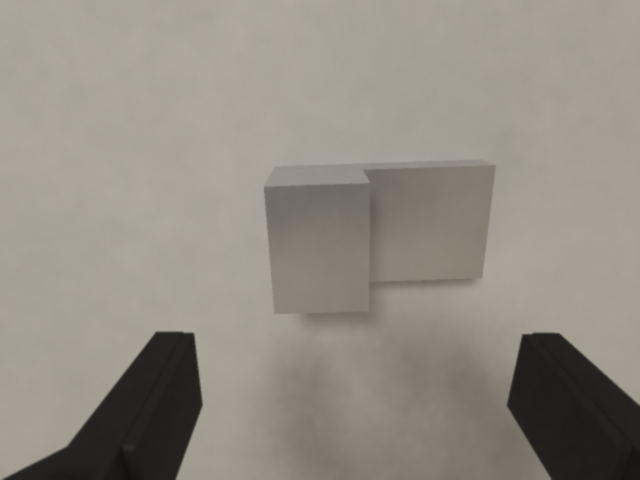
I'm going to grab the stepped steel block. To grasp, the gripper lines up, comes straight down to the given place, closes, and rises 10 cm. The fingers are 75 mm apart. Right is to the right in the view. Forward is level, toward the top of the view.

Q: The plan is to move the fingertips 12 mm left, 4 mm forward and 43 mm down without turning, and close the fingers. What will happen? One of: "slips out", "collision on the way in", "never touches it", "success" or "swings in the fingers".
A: never touches it
